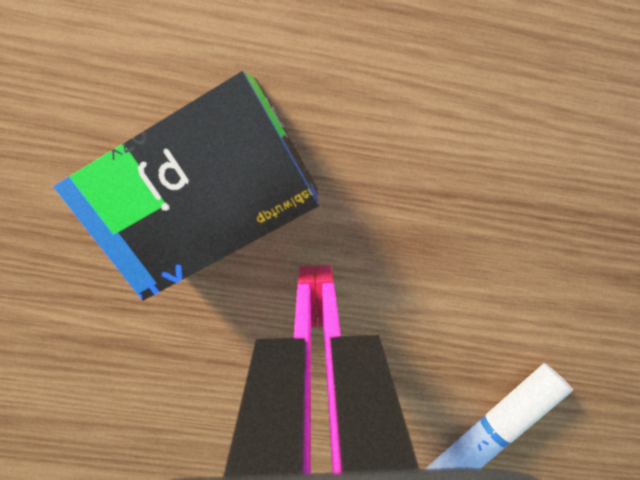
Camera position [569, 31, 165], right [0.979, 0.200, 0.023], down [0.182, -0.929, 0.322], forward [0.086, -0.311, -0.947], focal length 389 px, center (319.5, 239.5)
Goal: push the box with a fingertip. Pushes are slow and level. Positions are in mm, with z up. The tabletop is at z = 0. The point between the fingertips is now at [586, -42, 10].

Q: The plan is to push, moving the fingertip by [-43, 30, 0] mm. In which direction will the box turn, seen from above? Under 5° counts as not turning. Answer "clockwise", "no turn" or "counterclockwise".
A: no turn

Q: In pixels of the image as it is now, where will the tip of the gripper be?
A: [226, 204]
